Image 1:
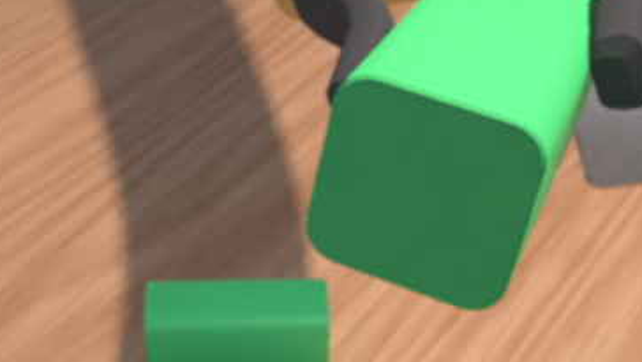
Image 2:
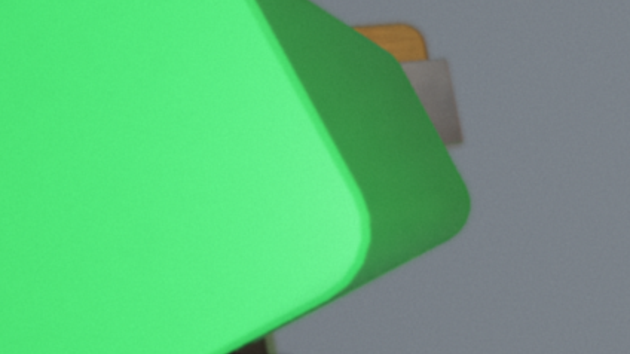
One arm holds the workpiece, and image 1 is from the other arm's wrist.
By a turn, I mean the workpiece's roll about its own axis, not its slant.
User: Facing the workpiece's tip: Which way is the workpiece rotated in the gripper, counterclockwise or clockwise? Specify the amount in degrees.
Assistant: Clockwise, 28°
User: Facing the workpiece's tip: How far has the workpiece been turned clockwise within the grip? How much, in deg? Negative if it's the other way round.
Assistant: 28
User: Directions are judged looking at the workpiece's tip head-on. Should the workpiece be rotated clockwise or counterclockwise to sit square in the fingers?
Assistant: Counterclockwise
